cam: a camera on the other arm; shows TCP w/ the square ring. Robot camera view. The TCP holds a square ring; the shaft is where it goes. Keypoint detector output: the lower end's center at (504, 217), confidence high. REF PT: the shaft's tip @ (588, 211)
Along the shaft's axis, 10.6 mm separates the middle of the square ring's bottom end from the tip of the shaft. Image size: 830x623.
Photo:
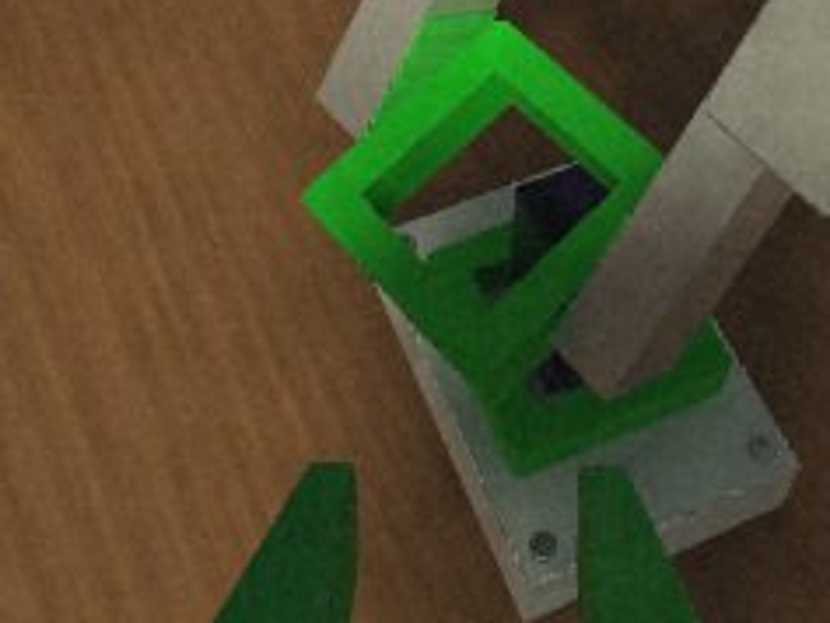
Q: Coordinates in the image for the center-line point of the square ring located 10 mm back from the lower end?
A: (490, 192)
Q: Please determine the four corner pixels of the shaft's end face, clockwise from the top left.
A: (515, 187), (612, 151), (663, 237), (562, 276)
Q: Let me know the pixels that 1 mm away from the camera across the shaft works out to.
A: 4.9
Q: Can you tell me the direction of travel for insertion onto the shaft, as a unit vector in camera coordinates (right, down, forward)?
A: [-0.02, 0.63, 0.77]
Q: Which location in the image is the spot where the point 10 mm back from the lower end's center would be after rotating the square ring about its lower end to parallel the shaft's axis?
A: (506, 185)
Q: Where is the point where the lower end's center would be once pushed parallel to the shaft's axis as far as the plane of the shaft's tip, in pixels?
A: (503, 249)
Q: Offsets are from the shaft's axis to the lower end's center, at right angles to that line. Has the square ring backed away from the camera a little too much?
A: No
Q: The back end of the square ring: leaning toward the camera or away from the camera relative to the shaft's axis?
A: toward
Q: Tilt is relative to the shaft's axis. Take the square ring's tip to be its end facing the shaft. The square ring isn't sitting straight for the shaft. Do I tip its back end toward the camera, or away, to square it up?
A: Away
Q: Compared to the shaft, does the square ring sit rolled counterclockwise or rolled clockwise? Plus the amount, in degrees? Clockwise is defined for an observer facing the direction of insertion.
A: counterclockwise, 16.7 degrees
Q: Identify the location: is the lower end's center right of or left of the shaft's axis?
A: left
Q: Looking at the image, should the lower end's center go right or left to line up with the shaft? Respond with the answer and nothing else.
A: right
